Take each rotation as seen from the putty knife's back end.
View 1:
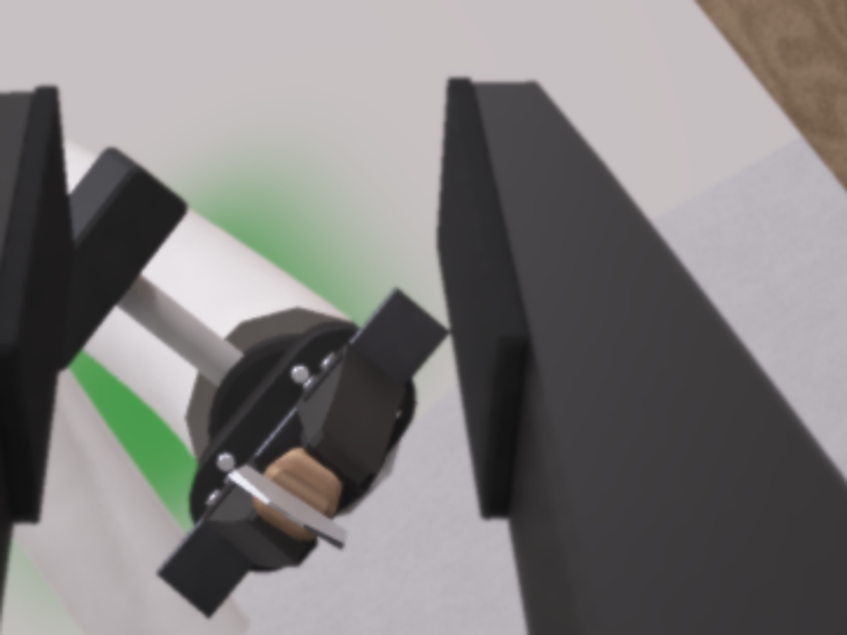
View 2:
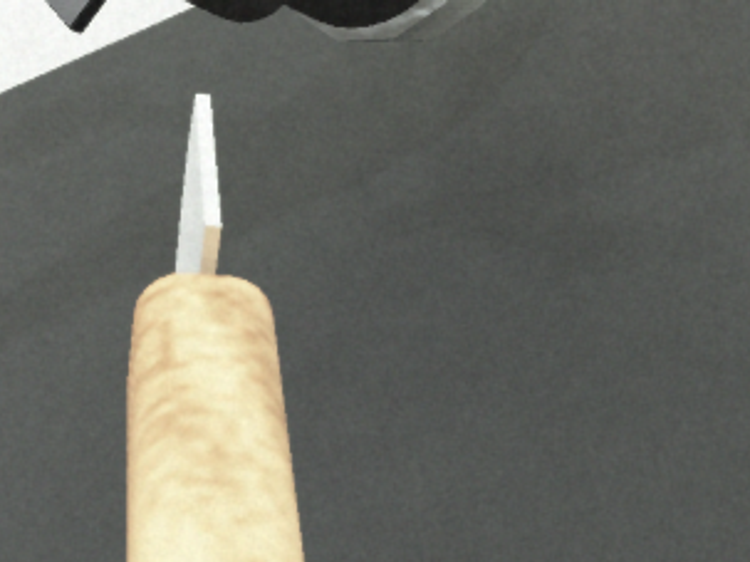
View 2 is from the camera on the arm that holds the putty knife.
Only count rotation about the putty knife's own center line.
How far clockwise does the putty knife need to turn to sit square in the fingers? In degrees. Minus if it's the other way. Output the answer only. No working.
-8

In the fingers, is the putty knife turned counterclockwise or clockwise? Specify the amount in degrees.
Clockwise, 8°
